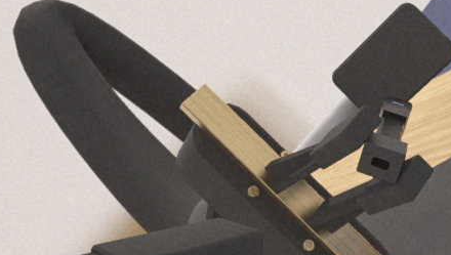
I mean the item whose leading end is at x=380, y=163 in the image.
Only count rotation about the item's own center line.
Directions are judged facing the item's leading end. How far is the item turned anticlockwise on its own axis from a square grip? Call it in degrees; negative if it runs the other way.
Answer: 28.0
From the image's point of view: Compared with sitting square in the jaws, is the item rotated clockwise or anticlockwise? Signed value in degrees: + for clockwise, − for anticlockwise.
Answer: -28.0
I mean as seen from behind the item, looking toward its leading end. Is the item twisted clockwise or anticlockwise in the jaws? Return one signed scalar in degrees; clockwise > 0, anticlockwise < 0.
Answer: 28.0
